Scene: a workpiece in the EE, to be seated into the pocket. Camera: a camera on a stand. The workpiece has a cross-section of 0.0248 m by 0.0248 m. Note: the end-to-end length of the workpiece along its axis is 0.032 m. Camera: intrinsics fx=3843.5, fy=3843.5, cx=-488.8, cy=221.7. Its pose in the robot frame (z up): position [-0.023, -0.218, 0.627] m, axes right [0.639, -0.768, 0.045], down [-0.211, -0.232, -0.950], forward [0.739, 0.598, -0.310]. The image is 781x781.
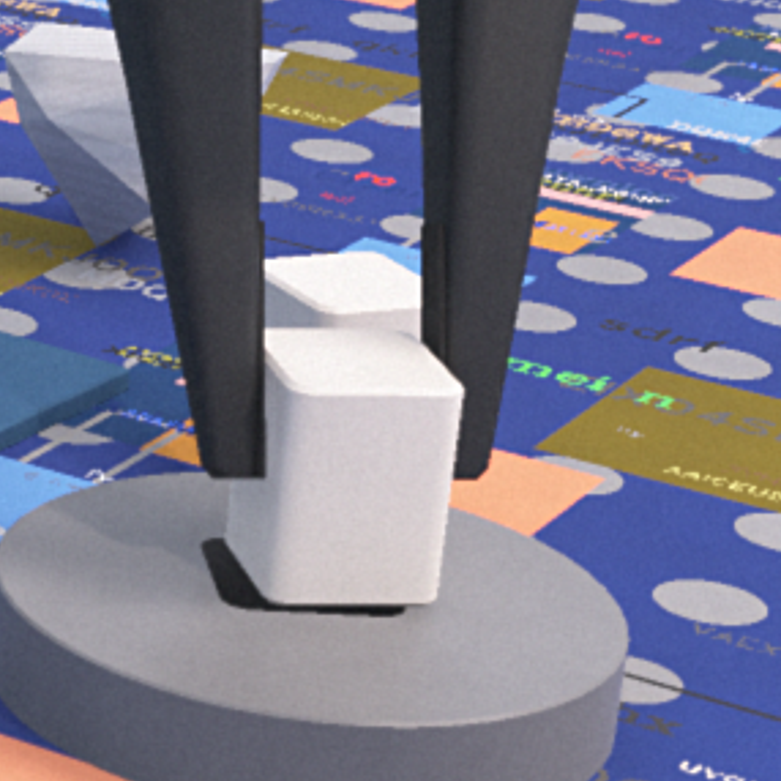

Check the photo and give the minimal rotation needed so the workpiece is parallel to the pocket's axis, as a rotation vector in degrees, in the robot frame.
[0, 0, 0]

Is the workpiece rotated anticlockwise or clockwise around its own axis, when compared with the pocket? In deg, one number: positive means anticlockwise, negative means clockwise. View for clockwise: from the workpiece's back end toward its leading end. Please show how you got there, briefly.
Across its leading end, its midline runs from [248, 573] to [407, 573]
Matched to the pocket, that would run from [246, 569] to [410, 577]
So it's rolled about 7° anticlockwise
Answer: 7

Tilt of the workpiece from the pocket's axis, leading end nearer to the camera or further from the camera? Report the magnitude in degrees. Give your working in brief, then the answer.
If it were straight, the workpiece would be seen about 68° from end-on
It's seen about 68° from end-on
Its back end leans 68 - 68 = 0°
Answer: 0°

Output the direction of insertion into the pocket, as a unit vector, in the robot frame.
[0.00, 0.00, -1.00]

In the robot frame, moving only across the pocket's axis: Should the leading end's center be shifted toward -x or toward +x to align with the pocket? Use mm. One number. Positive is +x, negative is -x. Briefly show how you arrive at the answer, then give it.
Move to the right ≈ -3.6 mm, along [0.44, -0.90, 0.00]
Move further from the camera ≈ -2.1 mm, along [0.90, 0.44, 0.00]
x: -3.6 × 0.44 + -2.1 × 0.9 = -3.5 mm
Answer: -3.5

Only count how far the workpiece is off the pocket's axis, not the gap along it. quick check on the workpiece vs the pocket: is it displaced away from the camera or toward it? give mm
away from the camera, 2.1 mm

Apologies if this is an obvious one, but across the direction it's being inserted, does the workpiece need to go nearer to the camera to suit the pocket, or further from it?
nearer

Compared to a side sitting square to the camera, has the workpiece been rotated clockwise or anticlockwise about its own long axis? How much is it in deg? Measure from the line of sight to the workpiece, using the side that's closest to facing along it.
anticlockwise, 20°

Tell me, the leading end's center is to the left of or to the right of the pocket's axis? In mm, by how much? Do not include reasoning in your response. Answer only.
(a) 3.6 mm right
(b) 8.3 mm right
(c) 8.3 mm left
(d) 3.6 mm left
a

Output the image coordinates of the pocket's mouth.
[301, 576]

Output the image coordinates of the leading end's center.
[328, 573]

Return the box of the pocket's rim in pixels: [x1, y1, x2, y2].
[196, 536, 411, 618]

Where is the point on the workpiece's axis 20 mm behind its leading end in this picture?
[344, 440]

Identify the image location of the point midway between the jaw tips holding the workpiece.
[344, 479]

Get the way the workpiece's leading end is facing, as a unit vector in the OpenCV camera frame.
[-0.04, 0.95, 0.31]

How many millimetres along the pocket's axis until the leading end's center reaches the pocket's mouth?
0.1 mm

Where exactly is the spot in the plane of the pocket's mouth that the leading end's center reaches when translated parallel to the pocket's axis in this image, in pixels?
[328, 574]

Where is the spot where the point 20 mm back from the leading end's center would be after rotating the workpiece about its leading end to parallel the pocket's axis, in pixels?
[344, 440]
